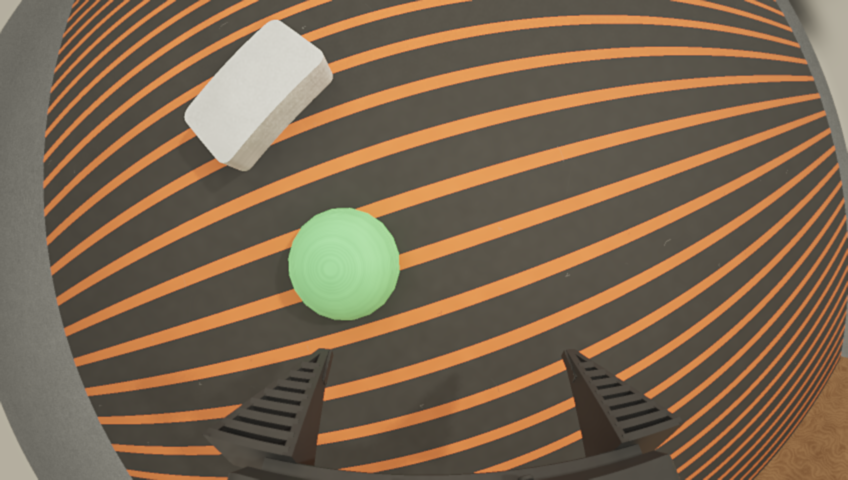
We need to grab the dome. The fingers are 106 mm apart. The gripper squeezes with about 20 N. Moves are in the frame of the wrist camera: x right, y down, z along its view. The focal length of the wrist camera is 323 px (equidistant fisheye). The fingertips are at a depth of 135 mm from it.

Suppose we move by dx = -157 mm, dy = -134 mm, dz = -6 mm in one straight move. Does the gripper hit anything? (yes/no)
no

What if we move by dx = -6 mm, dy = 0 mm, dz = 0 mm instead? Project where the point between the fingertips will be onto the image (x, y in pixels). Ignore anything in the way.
(439, 357)

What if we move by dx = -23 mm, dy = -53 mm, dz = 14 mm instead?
(401, 235)

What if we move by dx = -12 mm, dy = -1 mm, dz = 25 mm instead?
(424, 338)

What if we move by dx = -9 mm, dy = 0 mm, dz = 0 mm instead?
(432, 357)

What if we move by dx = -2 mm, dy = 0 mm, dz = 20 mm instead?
(445, 343)

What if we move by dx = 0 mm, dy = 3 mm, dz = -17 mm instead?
(455, 378)

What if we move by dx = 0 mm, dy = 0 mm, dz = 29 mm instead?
(447, 337)
